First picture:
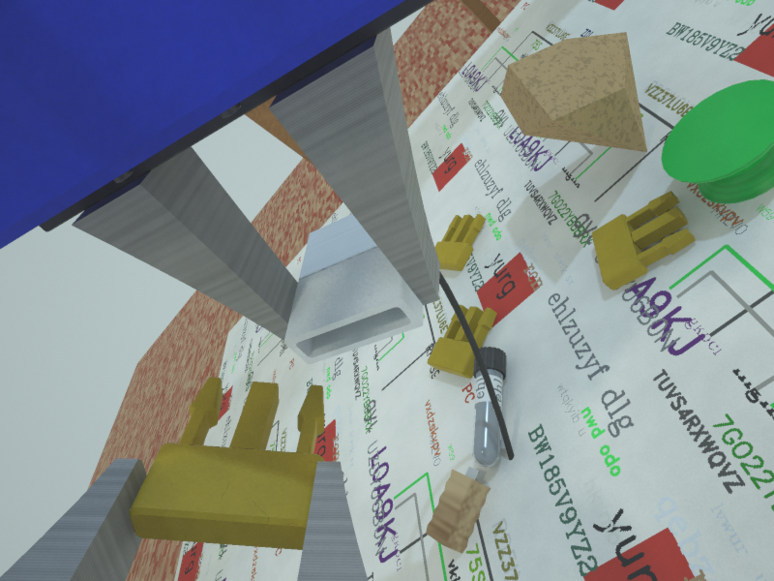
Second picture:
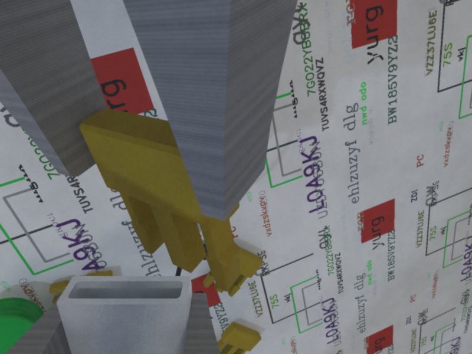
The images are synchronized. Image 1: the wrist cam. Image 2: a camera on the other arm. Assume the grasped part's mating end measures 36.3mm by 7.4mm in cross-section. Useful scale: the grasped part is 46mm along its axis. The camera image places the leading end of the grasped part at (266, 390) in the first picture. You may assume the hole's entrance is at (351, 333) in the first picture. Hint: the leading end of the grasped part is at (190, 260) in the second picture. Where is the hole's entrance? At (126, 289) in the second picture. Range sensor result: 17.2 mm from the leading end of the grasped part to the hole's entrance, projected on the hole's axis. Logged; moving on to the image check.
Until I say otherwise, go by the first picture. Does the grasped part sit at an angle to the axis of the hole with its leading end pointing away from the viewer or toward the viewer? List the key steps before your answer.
If it were straight, the grasped part would be seen about 58° from end-on
It's seen about 44° from end-on
Its rear end leans 58 - 44 = 14° toward the viewer, so its leading end points away from the viewer
Final answer: away

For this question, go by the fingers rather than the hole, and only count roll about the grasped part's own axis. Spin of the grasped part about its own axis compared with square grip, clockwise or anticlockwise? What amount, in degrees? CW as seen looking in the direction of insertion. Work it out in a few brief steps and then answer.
Across its leading end, its midline runs from (209, 386) to (323, 395)
Square in the fingers, that would run from (210, 389) to (323, 392)
So it's rolled about 4° clockwise
Final answer: clockwise, 4°

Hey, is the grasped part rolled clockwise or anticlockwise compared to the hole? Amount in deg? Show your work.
Across its leading end, its midline runs from (209, 386) to (323, 395)
Matched to the hole, that would run from (222, 411) to (313, 369)
So it's rolled about 35° clockwise
Final answer: clockwise, 35°

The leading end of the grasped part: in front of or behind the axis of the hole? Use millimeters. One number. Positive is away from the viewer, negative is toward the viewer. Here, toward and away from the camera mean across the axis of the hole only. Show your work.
The first picture: leading end at (266, 390), hole at (351, 333)
The second picture: leading end at (190, 260), hole at (126, 289)
Let g be the gap along the axis, d the offset away from the first picture's camera, and s the offset to the right in the first picture
s ≈ -21.4 mm
In the first picture it looks 19.2 mm out along the axis: 0.77 g + 0.63 d + 0.05 s = 19.2
In the second picture it looks 19.0 mm across the axis (right is positive): 0.91 d - 0.41 s = 19.0
Solving: g = 17.1 mm, d = 11.2 mm
Final answer: 11.2
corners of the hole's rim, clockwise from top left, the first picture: (293, 343), (398, 305), (412, 323), (310, 358)
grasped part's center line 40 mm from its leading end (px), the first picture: (228, 510)
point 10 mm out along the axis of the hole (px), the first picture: (348, 360)
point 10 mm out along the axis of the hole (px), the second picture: (122, 266)
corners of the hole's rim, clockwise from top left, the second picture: (77, 281), (183, 281), (179, 298), (66, 298)
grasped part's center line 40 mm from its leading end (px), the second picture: (152, 148)
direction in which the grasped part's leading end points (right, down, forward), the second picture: [0.14, 0.80, 0.59]
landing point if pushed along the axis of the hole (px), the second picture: (193, 303)
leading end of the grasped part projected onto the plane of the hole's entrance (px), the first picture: (277, 344)

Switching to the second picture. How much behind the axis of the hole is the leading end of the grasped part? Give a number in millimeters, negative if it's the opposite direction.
-12.8

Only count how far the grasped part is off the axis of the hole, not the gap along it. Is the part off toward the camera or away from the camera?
toward the camera
